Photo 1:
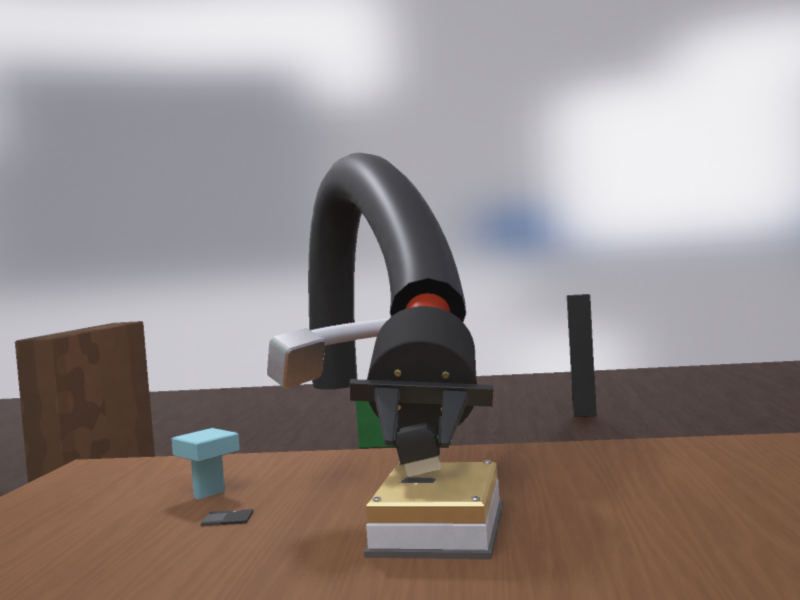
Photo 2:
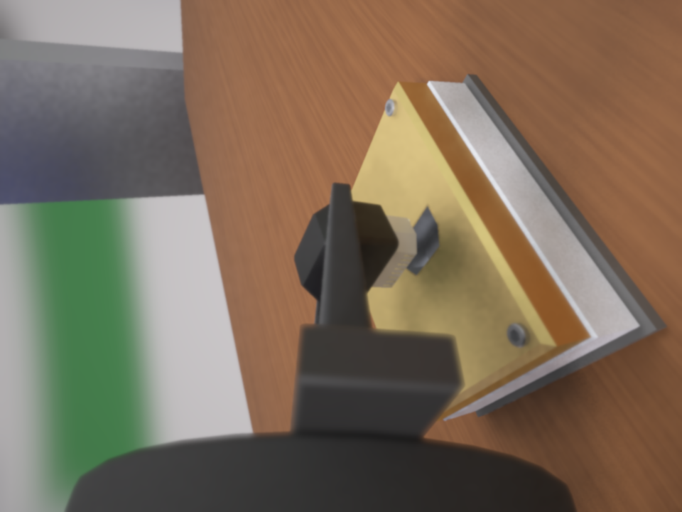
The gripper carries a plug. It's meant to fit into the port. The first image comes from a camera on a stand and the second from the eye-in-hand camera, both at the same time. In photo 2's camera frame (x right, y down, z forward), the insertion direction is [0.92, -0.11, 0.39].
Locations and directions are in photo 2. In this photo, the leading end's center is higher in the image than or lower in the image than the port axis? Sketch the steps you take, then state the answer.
Leading end at [397, 257], port at [419, 245]
Gap along the axis ≈ 6.2 mm
Pushed straight in, it lands at [415, 255]
Its miss has a component of 9.3 px down in the image
Scale that way ≈ 3.33 px/mm
Offset = 9.3 / 3.33 = 2.8 mm
=> Lower

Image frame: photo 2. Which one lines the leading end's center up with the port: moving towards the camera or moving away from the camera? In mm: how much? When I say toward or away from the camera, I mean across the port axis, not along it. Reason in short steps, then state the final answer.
Photo 2: leading end at [397, 257], port at [419, 245]
Photo 1: leading end at [424, 470], port at [418, 480]
Let g be the gap along the axis, d the offset away from photo 2's camera, and s the offset downward in photo 2
s ≈ 2.8 mm
In photo 2 it looks 6.9 mm out along the axis: 0.83 g + 0.55 d - 0.01 s = 6.9
In photo 1 it looks 6.0 mm out along the axis: 0.96 g - 0.19 d + 0.21 s = 6.0
Solving: g = 6.3 mm, d = 3.1 mm
=> 3.1 mm towards

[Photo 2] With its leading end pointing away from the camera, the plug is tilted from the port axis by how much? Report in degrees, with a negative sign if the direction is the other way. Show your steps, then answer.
If it were straight, the plug would be seen about 60° from end-on
It's seen about 54° from end-on
Its back end leans 60 - 54 = 6° towards the camera, so its leading end points away from the camera
=> 6

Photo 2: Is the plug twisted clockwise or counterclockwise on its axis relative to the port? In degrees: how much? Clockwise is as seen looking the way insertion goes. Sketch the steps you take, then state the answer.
Across its leading end, its midline runs from [381, 280] to [415, 231]
Matched to the port, that would run from [379, 276] to [417, 235]
So it's rolled about 8° counterclockwise
=> 8° counterclockwise

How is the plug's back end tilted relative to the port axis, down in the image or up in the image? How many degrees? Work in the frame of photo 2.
10° up

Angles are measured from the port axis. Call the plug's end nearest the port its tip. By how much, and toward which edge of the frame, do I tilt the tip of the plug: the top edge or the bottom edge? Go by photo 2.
10° toward the top edge
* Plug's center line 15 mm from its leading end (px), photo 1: [418, 448]
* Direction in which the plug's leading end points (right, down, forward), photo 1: [0.25, 0.96, 0.11]
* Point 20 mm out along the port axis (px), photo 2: [359, 252]
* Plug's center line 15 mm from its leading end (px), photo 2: [353, 253]
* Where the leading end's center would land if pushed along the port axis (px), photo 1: [424, 479]

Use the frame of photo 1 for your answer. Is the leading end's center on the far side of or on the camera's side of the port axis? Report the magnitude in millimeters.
0.0 mm
